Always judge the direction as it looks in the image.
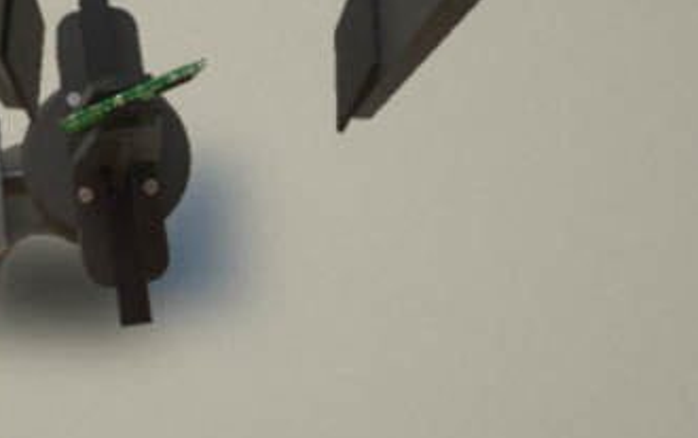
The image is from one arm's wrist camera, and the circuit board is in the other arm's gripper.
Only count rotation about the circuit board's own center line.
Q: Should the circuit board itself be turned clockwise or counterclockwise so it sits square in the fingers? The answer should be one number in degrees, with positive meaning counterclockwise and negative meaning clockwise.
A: -16.1
